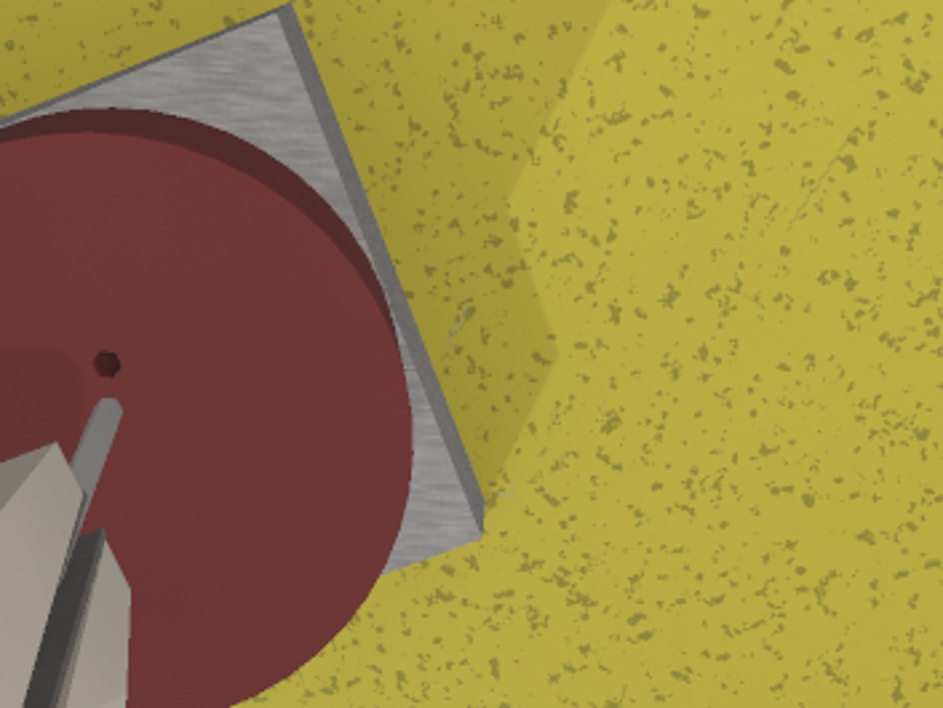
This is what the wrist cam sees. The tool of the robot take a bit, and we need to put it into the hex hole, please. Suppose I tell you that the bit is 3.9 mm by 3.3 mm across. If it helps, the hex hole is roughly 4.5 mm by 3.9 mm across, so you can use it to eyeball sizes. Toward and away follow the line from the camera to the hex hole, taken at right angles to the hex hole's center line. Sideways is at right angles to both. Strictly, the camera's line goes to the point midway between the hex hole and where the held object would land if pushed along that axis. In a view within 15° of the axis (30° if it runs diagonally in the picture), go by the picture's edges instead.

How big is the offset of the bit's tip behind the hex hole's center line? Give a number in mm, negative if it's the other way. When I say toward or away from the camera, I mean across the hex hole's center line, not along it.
-3
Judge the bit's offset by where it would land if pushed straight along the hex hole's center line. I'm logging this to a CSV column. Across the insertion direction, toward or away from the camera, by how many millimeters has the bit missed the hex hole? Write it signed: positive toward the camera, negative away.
3
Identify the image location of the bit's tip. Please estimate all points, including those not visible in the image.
(108, 409)
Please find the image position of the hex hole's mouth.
(106, 364)
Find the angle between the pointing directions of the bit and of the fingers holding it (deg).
3°
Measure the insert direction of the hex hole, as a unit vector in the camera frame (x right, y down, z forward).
[0.00, -0.32, 0.95]
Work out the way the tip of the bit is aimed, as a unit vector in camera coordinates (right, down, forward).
[0.00, -0.32, 0.95]
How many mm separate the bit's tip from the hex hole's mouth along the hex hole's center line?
27 mm
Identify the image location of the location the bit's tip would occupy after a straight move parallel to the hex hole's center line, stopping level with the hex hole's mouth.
(130, 354)
